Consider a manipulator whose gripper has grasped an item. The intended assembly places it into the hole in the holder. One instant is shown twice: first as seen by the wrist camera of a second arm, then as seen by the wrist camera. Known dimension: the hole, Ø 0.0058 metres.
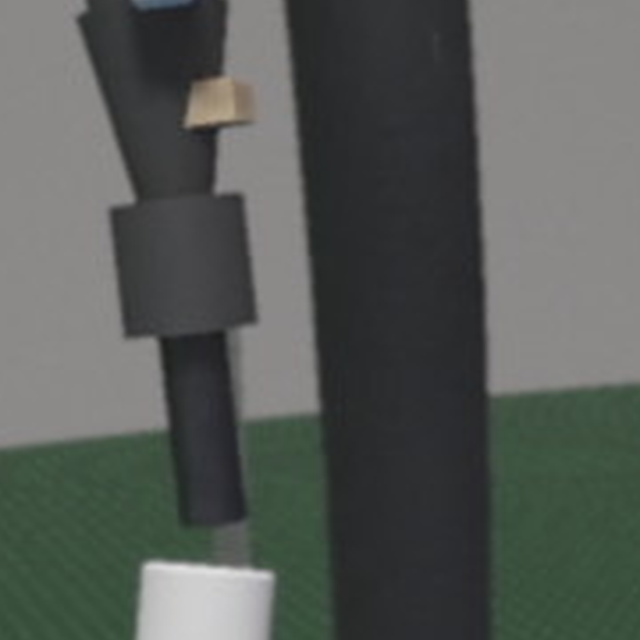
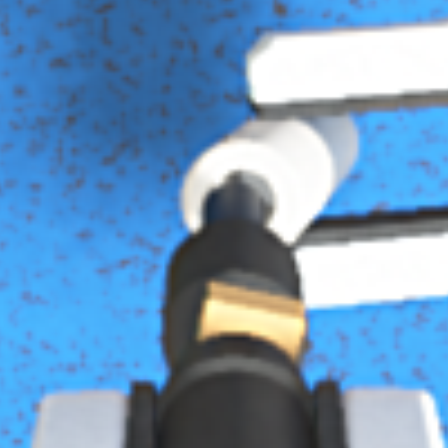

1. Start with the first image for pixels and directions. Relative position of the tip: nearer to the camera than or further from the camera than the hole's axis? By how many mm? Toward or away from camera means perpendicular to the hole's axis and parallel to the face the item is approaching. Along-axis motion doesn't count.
0.1 mm nearer
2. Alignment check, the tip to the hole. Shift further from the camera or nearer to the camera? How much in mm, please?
0.1 mm further
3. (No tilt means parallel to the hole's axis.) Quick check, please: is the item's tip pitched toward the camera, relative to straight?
No
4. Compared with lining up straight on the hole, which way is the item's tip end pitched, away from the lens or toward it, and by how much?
Away from the lens, 11°
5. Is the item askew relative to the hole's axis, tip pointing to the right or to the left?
Right
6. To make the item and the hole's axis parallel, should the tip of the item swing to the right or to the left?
Left
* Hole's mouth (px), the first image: (209, 568)
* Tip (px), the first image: (213, 521)
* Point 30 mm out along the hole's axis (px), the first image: (238, 201)
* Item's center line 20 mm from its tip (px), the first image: (184, 272)
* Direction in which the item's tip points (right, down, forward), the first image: [0.12, 0.96, 0.25]
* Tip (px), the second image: (233, 210)
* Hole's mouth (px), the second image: (241, 203)
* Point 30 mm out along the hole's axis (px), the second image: (160, 277)
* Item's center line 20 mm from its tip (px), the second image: (234, 307)
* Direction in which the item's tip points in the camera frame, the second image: [-0.02, -0.39, 0.92]
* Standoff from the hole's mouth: 3.7 mm
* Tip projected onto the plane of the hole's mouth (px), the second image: (242, 202)
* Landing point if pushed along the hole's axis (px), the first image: (209, 568)
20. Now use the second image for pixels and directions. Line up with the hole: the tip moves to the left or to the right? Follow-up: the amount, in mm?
0.1 mm left
